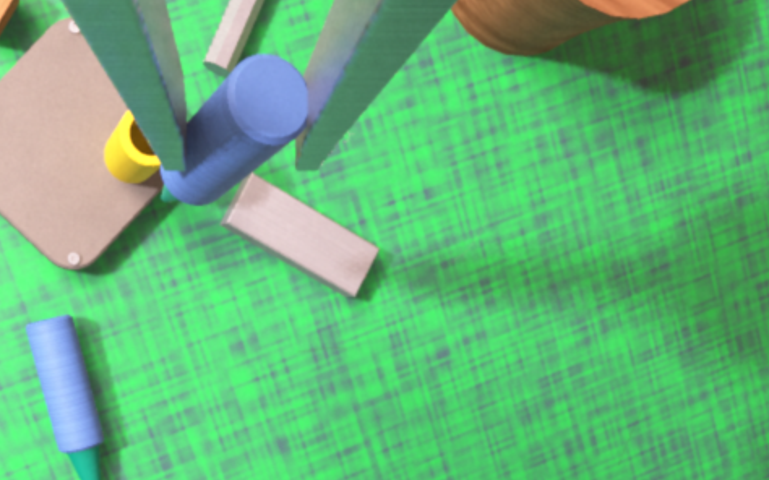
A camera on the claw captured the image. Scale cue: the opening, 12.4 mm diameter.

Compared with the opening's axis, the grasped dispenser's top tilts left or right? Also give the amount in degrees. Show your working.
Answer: Bottom at [165, 197]
50 mm back along its center line: [237, 129]
If it were straight, that would be at [208, 170]
The difference has a component of 30.3 px right
At about 5.12 px/mm, that's 30.3 / 5.12 = 5.9 mm
Its top leans asin(5.9 / 50) = 7° that way, so its bottom points left
Answer: right, 7°
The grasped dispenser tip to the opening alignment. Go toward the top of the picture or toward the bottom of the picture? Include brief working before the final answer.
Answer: Bottom at [165, 197], opening at [150, 133]
Gap along the axis ≈ 38.8 mm
Pushed straight in, it lands at [143, 211]
Its miss has a component of 77.9 px toward the bottom of the picture
Scale that way ≈ 3.66 px/mm
Offset = 77.9 / 3.66 = 21.3 mm
Answer: up
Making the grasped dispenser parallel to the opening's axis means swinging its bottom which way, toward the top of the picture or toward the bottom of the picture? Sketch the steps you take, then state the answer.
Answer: Bottom at [165, 197]
50 mm back along its center line: [237, 129]
If it were straight, that would be at [208, 170]
The difference has a component of 43.0 px toward the top of the picture
At about 5.42 px/mm, that's 43.0 / 5.42 = 7.9 mm
Its top leans asin(7.9 / 50) = 9° that way, so its bottom points toward the bottom of the picture
Answer: up
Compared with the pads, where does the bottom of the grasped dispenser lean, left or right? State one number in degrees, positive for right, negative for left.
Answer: -19
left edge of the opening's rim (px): [128, 132]
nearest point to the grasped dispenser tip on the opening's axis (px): [174, 106]
